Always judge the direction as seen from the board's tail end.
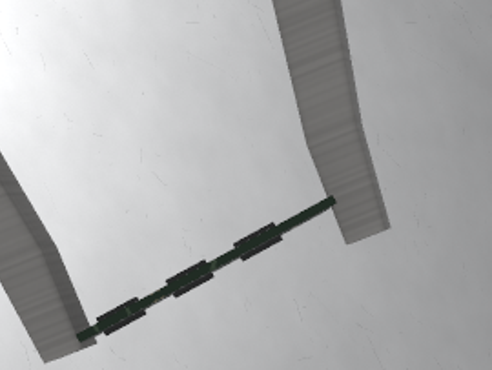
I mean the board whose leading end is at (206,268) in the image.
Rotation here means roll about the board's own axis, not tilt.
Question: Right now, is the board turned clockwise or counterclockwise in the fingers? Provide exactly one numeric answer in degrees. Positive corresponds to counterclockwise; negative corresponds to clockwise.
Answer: -7
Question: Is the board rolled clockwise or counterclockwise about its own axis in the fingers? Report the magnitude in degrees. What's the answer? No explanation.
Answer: clockwise, 7°
